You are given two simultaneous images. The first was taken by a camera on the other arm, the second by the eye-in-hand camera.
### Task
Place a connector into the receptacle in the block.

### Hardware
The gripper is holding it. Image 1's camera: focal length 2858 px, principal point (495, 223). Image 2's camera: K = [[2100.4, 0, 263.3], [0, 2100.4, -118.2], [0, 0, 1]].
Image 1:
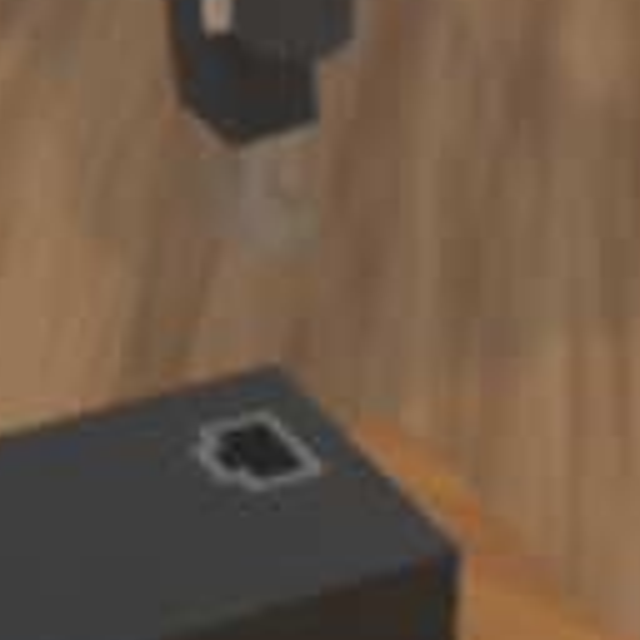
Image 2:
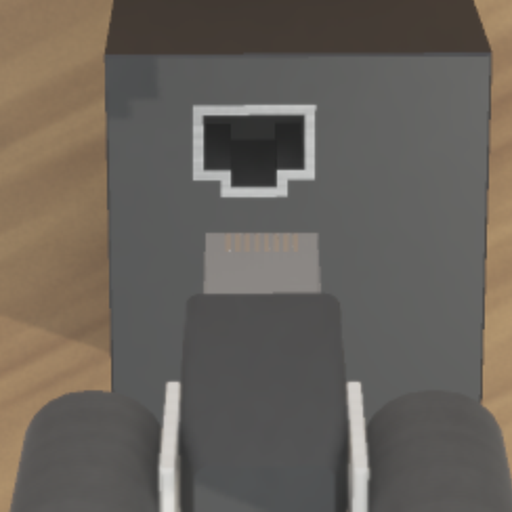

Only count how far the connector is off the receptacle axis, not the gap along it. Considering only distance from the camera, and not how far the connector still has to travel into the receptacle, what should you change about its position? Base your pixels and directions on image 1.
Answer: Move it farther from the camera
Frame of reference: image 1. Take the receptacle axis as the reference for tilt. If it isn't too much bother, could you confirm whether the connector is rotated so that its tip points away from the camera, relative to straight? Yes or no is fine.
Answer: Yes
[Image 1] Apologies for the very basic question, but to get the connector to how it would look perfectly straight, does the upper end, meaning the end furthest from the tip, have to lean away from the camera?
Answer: Yes
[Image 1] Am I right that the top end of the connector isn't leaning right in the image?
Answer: Yes
